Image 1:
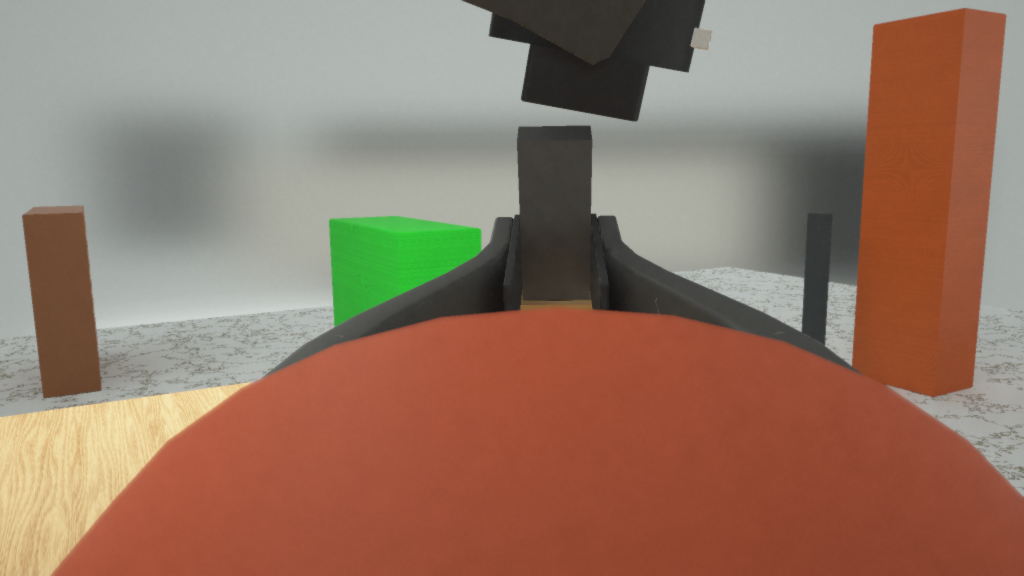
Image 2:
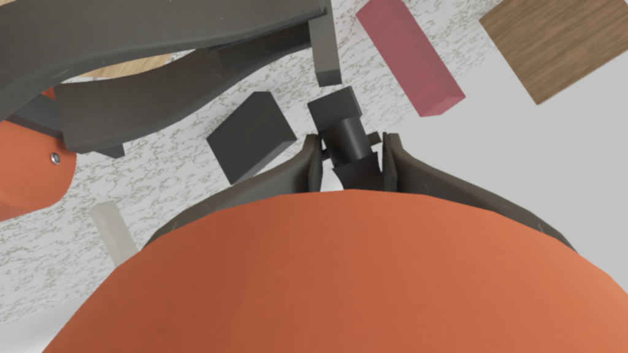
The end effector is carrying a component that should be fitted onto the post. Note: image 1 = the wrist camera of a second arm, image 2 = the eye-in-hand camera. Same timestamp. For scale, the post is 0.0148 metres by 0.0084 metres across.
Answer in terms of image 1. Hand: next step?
Tilt the component's rear end 11° left and 14° to the near side, pivoting on its leading end. Shift the component 5 mm left and 1 mm to the far side. Then guide it straight on.
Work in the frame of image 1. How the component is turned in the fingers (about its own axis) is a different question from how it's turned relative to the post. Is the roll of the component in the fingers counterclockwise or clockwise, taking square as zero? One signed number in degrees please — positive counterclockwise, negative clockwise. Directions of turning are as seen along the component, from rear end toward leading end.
-3
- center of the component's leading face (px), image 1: (578, 108)
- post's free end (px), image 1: (554, 133)
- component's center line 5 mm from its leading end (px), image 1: (583, 82)
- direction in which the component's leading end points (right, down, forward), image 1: [-0.17, 0.94, 0.31]
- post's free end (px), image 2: (329, 78)
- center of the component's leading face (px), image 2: (328, 98)
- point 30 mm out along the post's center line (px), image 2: (340, 164)
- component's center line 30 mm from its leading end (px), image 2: (360, 178)
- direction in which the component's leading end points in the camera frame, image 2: [-0.37, -0.93, -0.03]
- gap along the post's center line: 5 mm
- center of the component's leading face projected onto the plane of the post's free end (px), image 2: (326, 83)
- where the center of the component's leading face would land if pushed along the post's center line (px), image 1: (578, 134)
